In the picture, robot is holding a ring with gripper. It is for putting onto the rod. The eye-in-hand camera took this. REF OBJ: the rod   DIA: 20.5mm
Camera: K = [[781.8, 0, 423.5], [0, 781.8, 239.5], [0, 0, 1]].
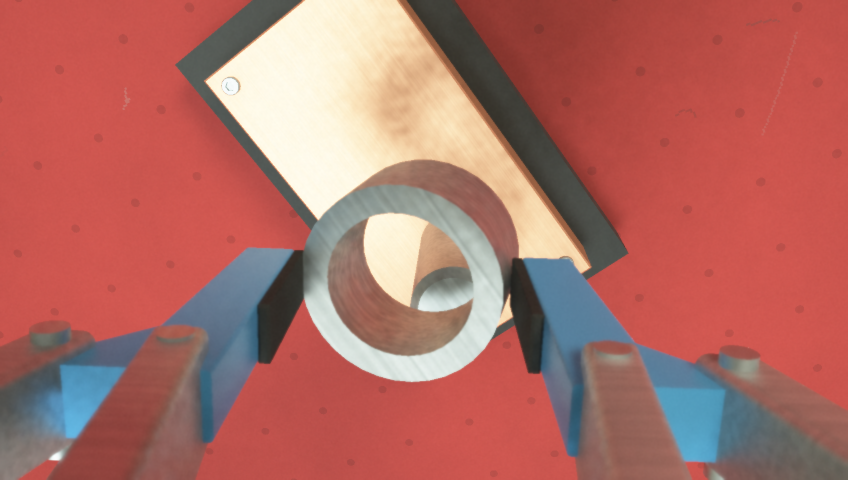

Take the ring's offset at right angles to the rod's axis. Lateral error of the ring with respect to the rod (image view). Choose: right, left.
Left

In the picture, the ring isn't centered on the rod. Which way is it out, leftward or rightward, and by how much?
Leftward, 7 mm

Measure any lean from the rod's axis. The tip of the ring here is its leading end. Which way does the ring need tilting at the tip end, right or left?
Left

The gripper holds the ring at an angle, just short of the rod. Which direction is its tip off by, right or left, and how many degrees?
Right, 11 degrees

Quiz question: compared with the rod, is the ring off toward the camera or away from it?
Toward it

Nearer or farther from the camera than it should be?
nearer
